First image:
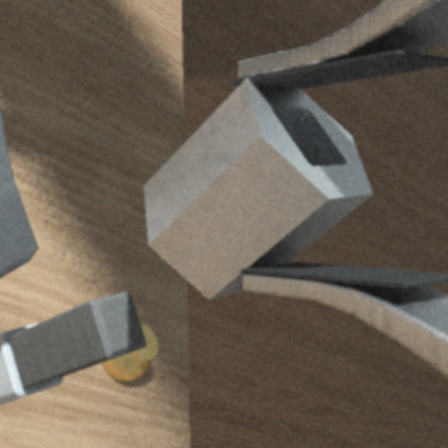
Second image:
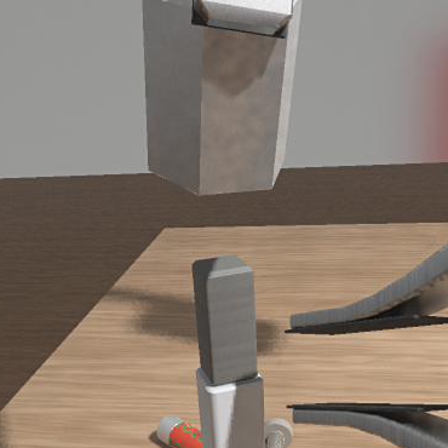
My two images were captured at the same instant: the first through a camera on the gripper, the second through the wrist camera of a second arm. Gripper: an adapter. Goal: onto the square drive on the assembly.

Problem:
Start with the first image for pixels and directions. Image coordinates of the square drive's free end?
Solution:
(122, 322)
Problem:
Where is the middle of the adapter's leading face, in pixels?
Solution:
(199, 238)
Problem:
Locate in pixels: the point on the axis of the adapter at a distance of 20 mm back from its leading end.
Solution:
(265, 177)
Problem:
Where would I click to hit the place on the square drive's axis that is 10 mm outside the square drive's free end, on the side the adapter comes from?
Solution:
(155, 309)
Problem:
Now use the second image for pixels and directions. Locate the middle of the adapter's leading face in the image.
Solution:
(217, 166)
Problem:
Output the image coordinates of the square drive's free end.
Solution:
(221, 263)
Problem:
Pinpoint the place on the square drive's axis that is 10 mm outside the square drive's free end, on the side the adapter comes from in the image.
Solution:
(219, 223)
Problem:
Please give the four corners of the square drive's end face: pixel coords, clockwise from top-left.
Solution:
(195, 260), (235, 254), (249, 265), (207, 272)
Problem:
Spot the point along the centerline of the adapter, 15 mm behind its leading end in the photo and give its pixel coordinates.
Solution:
(220, 93)
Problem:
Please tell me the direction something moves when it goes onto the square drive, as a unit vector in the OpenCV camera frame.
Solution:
[0.06, 0.89, 0.45]
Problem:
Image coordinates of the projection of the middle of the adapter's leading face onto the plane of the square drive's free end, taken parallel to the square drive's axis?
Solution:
(224, 276)
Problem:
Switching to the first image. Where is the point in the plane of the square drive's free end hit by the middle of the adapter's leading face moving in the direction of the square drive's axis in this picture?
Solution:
(116, 276)
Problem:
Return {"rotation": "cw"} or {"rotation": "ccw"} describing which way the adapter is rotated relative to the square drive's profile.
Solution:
{"rotation": "cw"}
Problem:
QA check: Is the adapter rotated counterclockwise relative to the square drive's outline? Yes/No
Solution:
No
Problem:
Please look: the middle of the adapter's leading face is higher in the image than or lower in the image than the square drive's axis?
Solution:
Higher
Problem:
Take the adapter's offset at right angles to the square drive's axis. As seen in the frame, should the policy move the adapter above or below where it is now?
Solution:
Below
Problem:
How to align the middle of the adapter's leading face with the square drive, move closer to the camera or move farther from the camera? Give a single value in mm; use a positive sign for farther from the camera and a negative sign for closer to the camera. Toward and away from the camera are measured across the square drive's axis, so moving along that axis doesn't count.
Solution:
-3.6
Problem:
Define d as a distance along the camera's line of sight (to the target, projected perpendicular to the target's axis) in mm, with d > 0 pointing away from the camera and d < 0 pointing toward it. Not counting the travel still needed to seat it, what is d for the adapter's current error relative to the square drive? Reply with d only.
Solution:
3.6
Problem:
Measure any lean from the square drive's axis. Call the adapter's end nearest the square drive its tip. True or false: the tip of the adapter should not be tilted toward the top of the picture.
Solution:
False
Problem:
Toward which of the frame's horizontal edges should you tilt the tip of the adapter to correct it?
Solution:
Toward the top edge
